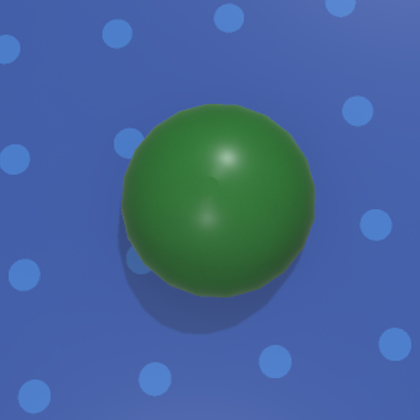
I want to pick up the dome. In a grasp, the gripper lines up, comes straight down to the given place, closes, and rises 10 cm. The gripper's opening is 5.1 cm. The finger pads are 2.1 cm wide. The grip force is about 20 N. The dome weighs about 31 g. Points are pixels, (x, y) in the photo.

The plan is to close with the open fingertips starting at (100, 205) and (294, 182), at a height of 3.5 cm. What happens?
The fingers miss it, and close on air.
